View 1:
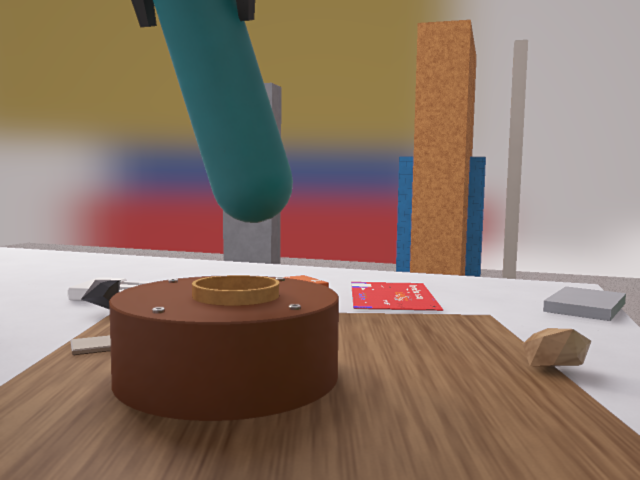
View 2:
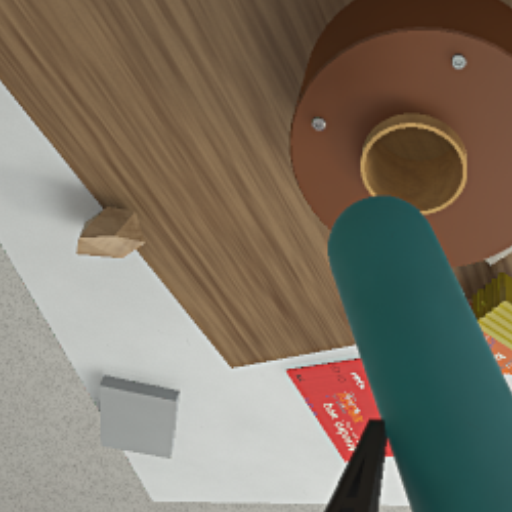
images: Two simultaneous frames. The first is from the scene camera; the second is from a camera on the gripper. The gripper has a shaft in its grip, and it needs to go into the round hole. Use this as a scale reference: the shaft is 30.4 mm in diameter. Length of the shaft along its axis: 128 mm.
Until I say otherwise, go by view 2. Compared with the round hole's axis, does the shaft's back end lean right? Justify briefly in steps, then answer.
Tip at (369, 218)
50 mm back along its center line: (419, 341)
If it were straight, that would be at (352, 346)
The difference has a component of 66.0 px right
At about 4.06 px/mm, that's 66.0 / 4.06 = 16.3 mm
Its back end leans asin(16.3 / 50) = 19° that way, so its tip points left
Answer: Yes

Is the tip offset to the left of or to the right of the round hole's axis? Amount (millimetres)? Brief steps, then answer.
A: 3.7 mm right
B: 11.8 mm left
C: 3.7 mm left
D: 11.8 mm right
Tip at (369, 218), round hole at (414, 171)
Gap along the axis ≈ 24.4 mm
Pushed straight in, it lands at (375, 169)
Its miss has a component of 38.1 px left
Scale that way ≈ 3.22 px/mm
Offset = 38.1 / 3.22 = 11.8 mm
Answer: B

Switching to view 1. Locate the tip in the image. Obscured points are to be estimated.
(264, 220)

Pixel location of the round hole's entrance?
(236, 282)

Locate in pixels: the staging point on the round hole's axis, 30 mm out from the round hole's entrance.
(235, 204)

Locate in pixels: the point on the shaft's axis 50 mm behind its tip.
(224, 93)

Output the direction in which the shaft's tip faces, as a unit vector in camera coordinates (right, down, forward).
[0.30, 0.95, 0.00]

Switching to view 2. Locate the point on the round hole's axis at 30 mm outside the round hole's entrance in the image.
(409, 233)

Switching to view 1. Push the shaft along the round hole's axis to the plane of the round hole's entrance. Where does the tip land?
(264, 284)

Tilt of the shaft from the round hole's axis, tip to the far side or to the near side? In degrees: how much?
Near side, 8 deg

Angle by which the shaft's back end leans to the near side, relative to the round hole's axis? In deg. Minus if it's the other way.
-8
